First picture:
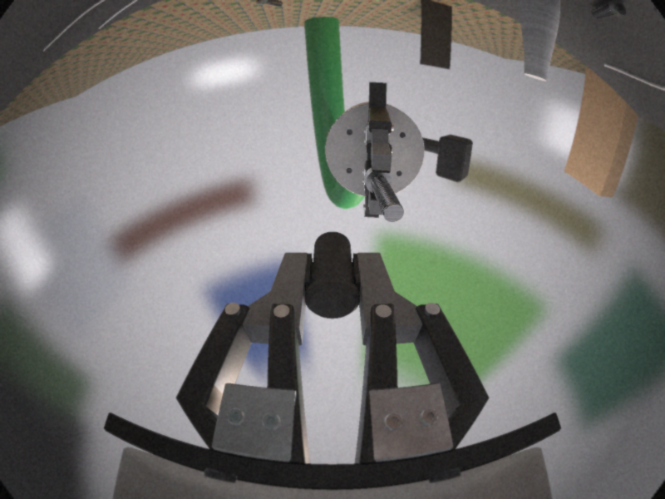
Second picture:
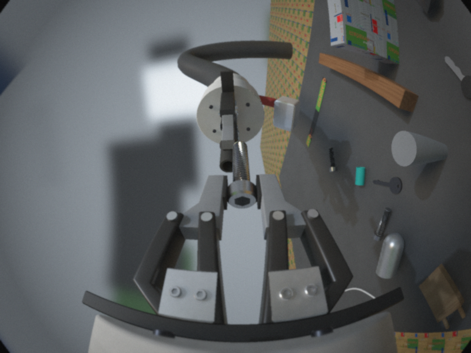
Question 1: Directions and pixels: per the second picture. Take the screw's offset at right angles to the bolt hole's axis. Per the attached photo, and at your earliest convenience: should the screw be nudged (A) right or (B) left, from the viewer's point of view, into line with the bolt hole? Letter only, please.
B
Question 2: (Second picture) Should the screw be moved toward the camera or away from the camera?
away from the camera
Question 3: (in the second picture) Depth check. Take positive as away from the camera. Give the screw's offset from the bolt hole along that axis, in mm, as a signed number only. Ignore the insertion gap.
-28.2
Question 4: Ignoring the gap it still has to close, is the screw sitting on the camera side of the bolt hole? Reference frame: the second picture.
Yes
